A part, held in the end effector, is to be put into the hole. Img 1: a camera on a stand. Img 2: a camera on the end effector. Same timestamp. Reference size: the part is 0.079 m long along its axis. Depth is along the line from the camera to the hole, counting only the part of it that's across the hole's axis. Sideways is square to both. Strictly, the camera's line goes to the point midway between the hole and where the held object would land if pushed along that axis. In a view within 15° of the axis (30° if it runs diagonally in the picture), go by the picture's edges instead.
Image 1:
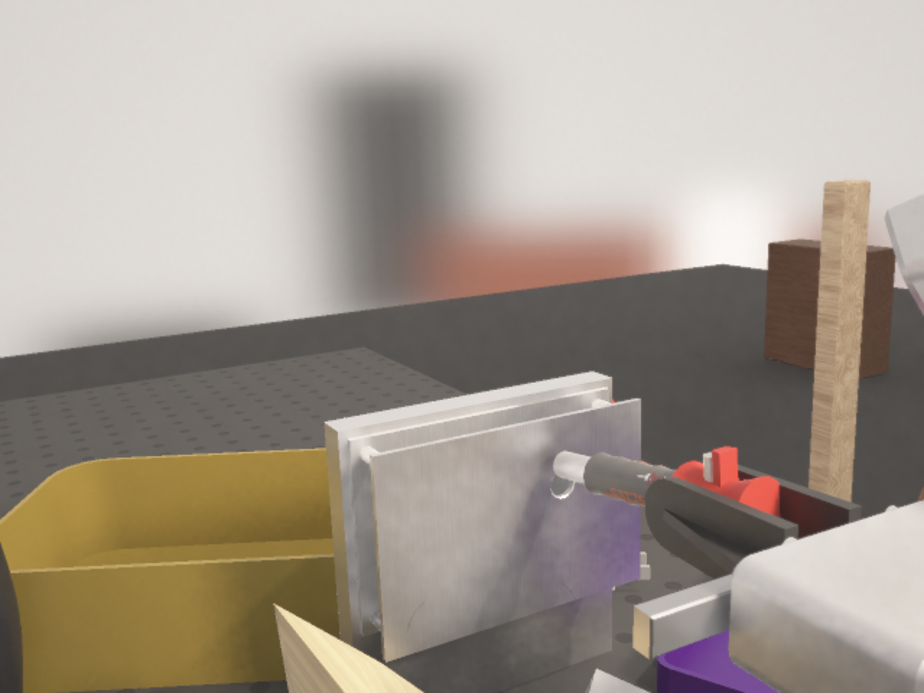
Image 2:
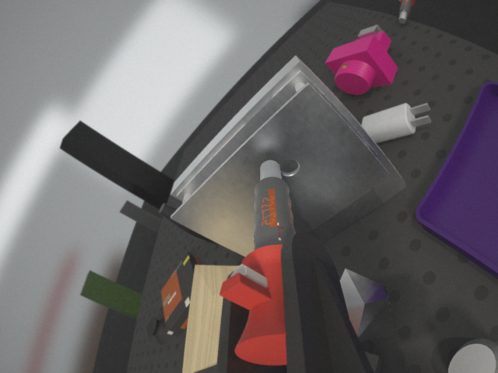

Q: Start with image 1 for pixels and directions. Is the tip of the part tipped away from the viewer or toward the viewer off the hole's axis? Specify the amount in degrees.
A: 0°

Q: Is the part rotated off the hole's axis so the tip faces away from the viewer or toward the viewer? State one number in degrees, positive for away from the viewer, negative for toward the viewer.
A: 0

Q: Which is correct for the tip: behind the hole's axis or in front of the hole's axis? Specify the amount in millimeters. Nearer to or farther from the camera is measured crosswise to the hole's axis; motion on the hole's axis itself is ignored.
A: 8 mm in front

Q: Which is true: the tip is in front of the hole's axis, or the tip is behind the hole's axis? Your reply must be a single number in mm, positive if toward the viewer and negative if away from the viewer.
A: 8

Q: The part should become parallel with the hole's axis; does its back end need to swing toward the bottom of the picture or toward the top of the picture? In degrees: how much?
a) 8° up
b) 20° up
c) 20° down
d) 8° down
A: d
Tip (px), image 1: (563, 464)
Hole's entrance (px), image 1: (562, 484)
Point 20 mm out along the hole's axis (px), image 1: (599, 503)
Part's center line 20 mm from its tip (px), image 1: (604, 474)
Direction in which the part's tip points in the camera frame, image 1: [-0.54, -0.05, 0.84]
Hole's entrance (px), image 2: (289, 167)
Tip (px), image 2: (270, 168)
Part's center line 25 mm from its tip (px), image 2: (272, 203)
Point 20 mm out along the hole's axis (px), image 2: (294, 197)
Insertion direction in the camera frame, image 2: [0.00, -0.66, 0.75]
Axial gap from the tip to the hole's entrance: 5 mm
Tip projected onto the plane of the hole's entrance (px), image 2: (269, 161)
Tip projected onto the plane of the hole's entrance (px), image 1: (553, 459)
